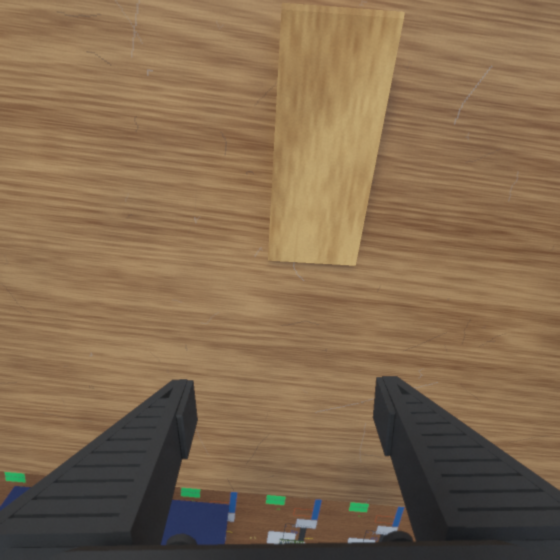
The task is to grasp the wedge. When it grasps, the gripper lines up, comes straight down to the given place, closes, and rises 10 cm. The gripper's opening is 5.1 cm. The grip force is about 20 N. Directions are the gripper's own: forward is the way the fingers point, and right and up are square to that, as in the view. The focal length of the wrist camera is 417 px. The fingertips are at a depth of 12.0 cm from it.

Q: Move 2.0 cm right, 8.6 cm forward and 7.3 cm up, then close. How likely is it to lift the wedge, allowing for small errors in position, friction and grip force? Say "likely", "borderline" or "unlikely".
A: likely
